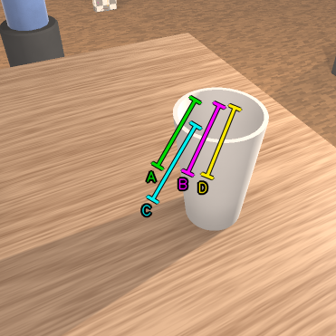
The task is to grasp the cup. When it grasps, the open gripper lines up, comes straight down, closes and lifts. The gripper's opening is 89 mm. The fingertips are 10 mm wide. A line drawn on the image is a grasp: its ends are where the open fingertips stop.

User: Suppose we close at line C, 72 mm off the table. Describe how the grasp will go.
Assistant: A finger hits the cup on the way in.
